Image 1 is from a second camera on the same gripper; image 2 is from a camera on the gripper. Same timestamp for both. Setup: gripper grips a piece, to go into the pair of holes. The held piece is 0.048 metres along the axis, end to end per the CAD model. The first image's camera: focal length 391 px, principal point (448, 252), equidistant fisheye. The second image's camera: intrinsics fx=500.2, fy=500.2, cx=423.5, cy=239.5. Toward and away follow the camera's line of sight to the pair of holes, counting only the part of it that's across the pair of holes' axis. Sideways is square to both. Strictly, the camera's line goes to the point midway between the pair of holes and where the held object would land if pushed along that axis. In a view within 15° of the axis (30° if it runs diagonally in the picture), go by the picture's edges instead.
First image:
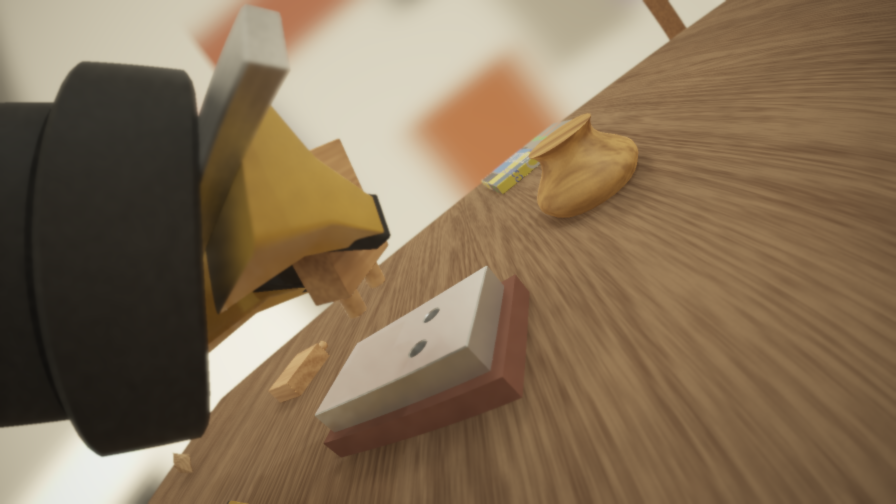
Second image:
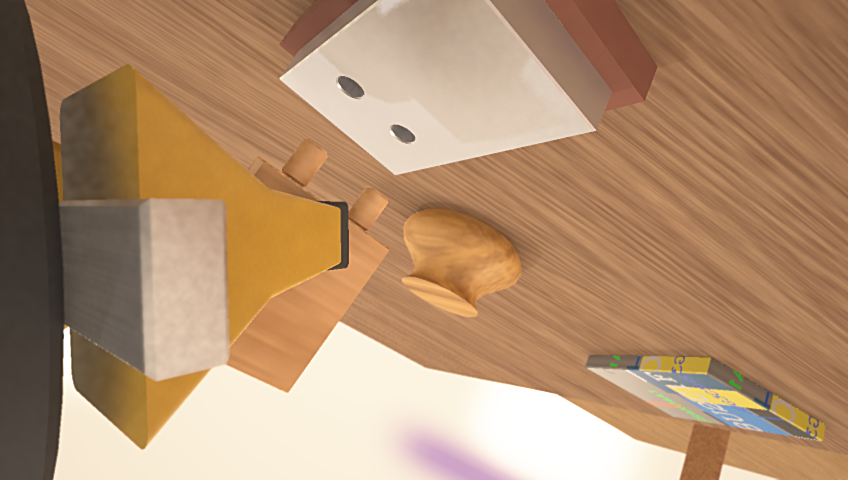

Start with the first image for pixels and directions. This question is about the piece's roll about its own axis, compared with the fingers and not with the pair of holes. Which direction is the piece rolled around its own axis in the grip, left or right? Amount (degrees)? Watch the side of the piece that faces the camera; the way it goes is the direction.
15° right
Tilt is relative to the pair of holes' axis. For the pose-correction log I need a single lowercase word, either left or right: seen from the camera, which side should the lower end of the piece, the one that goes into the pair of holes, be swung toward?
right
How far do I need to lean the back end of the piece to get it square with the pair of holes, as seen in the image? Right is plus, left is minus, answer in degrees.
-14°
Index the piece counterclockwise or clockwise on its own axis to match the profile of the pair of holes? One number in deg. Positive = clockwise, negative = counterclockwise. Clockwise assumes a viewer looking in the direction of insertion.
2
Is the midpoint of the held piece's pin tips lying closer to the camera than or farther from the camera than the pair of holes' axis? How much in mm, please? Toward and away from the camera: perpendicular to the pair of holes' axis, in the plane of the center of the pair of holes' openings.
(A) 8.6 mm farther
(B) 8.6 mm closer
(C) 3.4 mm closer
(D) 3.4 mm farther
D
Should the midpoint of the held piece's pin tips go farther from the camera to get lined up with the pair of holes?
no
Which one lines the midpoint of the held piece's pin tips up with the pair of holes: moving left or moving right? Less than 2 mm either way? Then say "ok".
right
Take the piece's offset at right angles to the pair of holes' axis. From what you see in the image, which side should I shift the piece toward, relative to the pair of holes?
The right
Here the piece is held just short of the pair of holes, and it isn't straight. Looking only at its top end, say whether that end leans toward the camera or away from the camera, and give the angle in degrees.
Toward the camera, 11°
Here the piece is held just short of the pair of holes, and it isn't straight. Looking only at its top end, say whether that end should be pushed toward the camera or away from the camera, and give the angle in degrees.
Away from the camera, 11°
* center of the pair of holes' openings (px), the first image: (424, 330)
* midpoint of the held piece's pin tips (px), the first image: (368, 298)
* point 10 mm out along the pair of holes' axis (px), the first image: (404, 309)
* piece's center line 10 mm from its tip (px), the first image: (354, 271)
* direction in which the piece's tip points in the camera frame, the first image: [0.37, 0.86, 0.35]
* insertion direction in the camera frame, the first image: [0.63, 0.74, 0.23]
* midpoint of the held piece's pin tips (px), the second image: (349, 170)
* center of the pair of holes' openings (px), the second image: (377, 112)
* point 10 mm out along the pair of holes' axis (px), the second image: (358, 143)
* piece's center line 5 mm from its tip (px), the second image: (335, 188)
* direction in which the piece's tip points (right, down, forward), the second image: [0.58, -0.82, 0.05]
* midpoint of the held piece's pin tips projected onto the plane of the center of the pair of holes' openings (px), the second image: (388, 103)
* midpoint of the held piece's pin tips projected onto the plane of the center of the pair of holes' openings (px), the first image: (409, 340)
